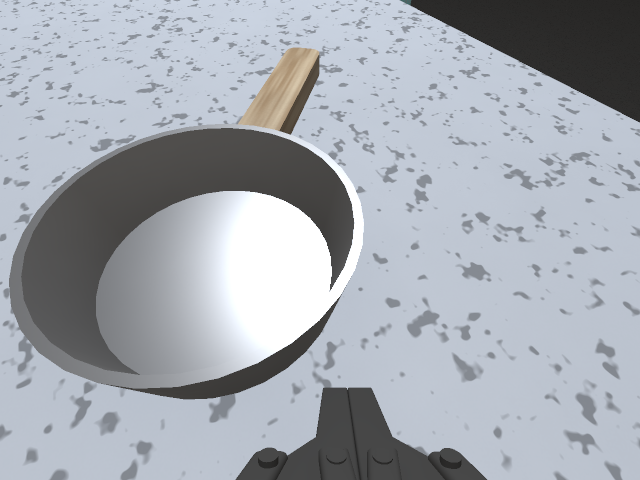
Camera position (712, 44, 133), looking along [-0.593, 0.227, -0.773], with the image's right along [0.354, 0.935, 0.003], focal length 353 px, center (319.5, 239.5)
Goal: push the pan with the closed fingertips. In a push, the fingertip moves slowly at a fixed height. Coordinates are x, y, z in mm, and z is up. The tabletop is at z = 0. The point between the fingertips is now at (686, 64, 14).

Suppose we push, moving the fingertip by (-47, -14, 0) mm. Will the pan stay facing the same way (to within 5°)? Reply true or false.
true
